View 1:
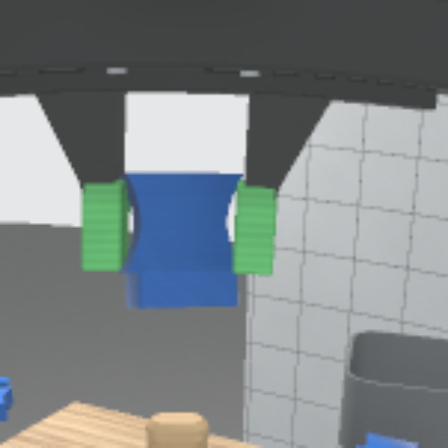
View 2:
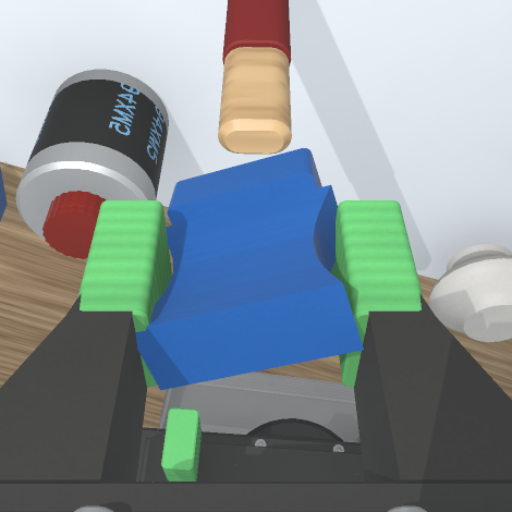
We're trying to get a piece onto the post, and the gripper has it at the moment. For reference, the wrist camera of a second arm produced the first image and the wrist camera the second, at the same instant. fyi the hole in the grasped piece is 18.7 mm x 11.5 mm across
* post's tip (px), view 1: (177, 417)
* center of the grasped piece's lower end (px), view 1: (181, 306)
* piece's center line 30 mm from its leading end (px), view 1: (180, 203)
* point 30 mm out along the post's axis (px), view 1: (176, 320)
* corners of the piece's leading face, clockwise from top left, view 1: (125, 307), (217, 304), (239, 305), (140, 308)
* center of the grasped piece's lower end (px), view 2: (256, 208)
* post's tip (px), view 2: (254, 142)
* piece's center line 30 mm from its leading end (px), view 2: (248, 304)
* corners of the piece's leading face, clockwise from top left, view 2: (172, 182), (309, 145), (336, 233), (208, 263)
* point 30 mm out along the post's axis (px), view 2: (252, 232)
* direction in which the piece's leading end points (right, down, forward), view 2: [0.05, -0.52, 0.85]
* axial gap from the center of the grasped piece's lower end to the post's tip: 31.6 mm
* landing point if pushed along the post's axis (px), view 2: (258, 112)
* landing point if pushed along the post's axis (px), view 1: (181, 405)
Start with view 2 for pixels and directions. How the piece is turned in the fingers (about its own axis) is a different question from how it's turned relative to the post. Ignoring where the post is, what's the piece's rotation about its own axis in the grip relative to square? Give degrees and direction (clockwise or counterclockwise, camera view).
18° counterclockwise
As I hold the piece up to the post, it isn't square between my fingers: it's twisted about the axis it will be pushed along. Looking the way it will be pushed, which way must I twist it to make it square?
Clockwise
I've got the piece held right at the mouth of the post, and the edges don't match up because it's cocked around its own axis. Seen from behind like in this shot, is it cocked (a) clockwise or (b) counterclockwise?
b
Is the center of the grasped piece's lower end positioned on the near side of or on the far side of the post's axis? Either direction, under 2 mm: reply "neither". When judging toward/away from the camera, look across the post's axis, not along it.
near side
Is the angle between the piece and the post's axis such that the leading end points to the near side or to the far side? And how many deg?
far side, 14°
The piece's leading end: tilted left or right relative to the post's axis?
right
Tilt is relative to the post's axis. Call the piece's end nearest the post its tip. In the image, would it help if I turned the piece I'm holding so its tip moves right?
No
